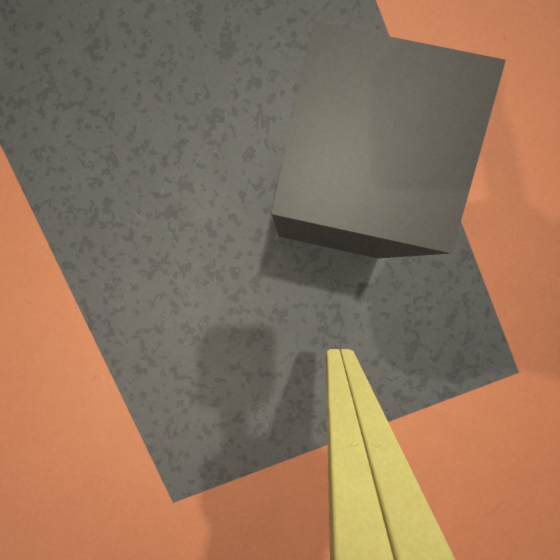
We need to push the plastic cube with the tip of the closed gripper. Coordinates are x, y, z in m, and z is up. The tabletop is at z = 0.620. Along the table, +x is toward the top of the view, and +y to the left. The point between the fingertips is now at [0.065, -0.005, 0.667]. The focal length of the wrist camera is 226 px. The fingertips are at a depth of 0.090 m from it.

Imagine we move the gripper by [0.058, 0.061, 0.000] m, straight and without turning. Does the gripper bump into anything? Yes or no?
No

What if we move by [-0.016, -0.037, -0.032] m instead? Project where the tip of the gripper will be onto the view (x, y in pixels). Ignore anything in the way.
[394, 359]

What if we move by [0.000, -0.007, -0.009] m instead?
[351, 345]

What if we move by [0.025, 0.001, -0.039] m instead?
[322, 282]

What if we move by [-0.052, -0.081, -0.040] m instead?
[463, 416]

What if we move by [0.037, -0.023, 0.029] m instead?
[455, 258]

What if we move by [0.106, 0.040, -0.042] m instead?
[253, 138]

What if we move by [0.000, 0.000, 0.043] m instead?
[383, 432]

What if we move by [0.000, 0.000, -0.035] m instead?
[324, 328]
